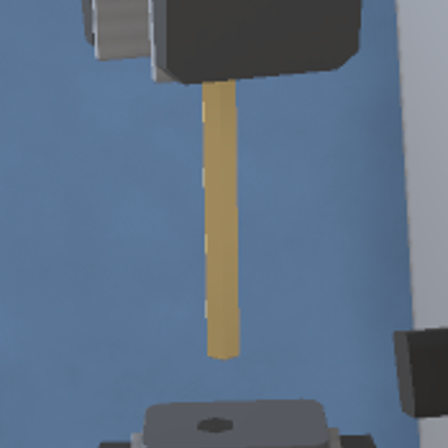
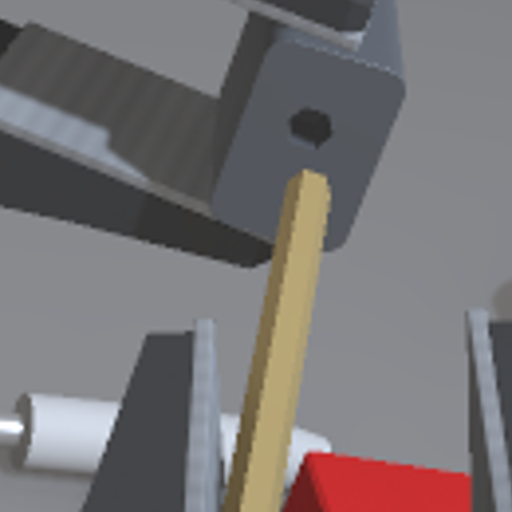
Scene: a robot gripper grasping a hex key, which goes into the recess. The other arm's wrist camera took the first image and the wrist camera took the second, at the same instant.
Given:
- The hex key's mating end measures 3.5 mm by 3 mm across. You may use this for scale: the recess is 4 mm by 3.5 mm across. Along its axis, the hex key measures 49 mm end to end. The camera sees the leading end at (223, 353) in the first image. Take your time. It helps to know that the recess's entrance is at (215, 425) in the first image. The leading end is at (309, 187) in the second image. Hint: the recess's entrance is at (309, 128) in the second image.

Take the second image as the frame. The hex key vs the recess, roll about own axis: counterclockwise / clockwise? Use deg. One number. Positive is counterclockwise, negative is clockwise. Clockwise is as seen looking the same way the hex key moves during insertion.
+1.7
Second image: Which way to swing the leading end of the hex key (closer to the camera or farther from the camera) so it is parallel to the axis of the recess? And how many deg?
Closer, 0.8°
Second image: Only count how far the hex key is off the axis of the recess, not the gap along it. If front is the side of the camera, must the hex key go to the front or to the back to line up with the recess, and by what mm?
To the front, 1.0 mm.
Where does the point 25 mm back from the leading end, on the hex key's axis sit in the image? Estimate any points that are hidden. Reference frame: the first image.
(219, 105)
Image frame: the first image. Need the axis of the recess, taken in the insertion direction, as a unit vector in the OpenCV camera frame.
[0.05, 0.98, 0.17]
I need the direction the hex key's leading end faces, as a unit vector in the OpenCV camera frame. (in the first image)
[0.03, 0.96, 0.27]
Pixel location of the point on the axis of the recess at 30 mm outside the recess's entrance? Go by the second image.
(315, 352)
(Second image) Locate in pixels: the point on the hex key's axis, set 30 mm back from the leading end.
(266, 427)
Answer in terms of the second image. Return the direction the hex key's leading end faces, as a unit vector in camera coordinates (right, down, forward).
[0.13, -0.35, 0.93]
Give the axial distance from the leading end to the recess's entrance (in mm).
7.2 mm
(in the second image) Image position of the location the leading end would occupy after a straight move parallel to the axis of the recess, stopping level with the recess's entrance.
(308, 140)
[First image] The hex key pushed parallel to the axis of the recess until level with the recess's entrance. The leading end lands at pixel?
(226, 424)
